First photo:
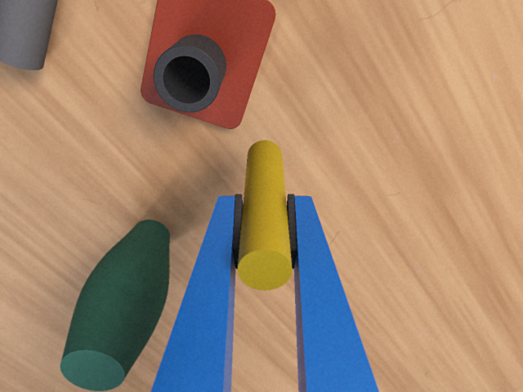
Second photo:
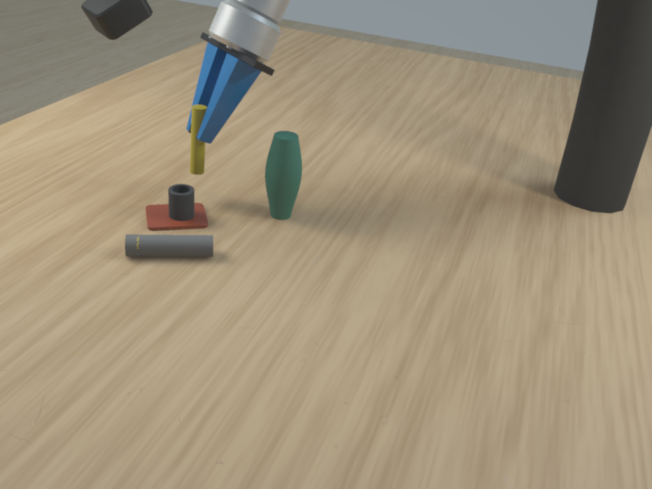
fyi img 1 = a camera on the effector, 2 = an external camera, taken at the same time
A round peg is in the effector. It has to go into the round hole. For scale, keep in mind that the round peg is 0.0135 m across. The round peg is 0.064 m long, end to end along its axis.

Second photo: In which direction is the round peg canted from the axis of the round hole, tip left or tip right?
Left

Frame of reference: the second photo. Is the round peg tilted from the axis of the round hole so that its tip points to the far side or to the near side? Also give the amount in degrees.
1° to the near side

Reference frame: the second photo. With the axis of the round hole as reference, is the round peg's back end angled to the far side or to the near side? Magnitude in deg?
1° to the far side

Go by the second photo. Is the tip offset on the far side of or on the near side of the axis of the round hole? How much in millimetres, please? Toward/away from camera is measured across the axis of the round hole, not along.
37.0 mm to the far side

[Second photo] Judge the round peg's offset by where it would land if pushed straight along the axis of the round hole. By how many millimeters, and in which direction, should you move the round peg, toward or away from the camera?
37.0 mm toward the camera
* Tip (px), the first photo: (264, 156)
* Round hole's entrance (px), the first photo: (186, 80)
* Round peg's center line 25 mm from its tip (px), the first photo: (264, 189)
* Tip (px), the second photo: (197, 172)
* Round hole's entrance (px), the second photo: (181, 189)
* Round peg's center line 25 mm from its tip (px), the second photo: (197, 147)
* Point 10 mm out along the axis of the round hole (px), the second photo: (181, 179)
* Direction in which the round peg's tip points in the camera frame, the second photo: [-0.12, 0.87, 0.48]
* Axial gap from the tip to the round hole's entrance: 0.4 mm
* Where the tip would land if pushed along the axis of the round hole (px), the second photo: (197, 172)
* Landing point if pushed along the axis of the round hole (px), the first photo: (264, 155)
